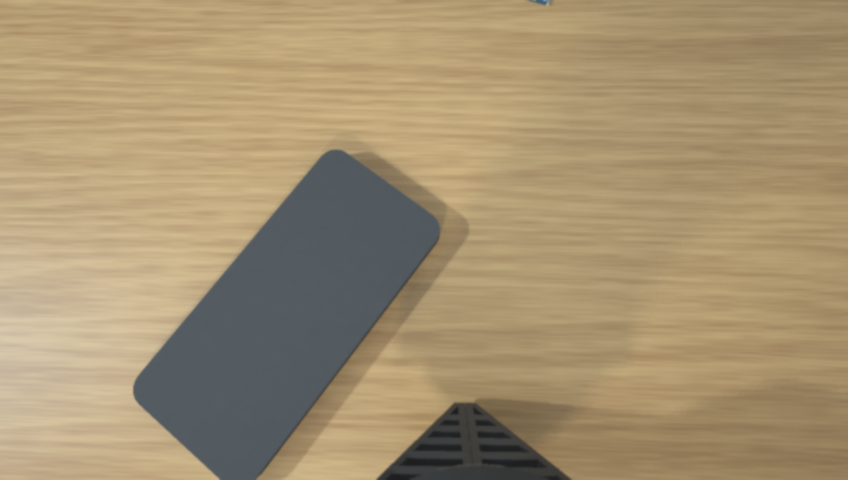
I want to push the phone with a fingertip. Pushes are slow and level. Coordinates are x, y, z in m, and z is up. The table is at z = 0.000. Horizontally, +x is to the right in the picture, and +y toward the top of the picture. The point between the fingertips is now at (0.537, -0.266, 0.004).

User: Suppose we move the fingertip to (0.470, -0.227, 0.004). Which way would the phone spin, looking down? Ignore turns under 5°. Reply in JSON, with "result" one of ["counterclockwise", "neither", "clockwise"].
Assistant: {"result": "neither"}
